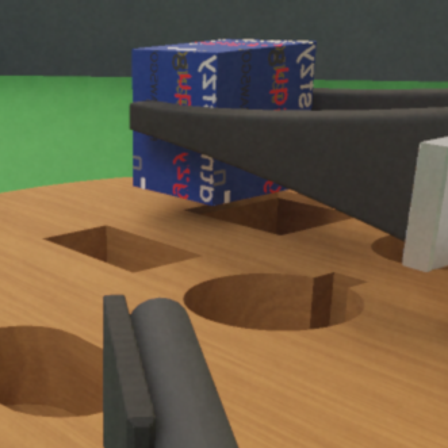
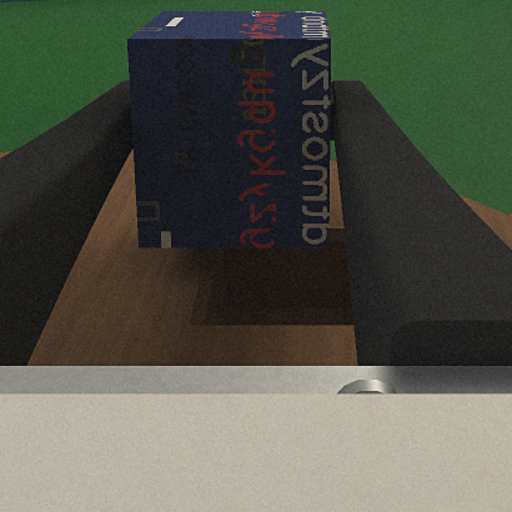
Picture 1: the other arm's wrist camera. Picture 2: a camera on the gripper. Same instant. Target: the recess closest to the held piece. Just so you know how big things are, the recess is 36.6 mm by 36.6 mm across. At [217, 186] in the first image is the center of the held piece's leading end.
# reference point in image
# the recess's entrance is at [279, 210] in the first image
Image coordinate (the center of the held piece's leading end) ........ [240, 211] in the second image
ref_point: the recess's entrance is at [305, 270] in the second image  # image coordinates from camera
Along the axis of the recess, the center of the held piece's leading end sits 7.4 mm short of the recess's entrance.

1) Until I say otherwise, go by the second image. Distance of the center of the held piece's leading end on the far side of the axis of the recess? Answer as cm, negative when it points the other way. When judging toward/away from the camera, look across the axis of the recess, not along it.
1.3
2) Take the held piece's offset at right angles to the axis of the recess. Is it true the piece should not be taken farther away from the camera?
Yes
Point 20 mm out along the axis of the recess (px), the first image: [283, 142]
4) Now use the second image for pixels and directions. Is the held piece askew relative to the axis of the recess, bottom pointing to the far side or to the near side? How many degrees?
0.0 degrees
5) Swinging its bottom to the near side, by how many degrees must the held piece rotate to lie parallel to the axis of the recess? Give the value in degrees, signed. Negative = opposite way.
0.0
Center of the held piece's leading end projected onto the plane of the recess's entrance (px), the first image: [216, 210]
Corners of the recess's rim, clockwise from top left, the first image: [191, 209], [278, 191], [372, 211], [280, 233]
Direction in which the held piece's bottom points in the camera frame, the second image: [0.00, 0.97, 0.25]
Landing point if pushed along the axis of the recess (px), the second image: [241, 243]
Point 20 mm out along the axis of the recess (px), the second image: [305, 175]
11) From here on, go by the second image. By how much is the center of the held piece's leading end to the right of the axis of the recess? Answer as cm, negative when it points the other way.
-1.3
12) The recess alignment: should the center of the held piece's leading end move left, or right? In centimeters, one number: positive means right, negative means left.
1.3
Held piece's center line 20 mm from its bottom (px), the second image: [239, 120]
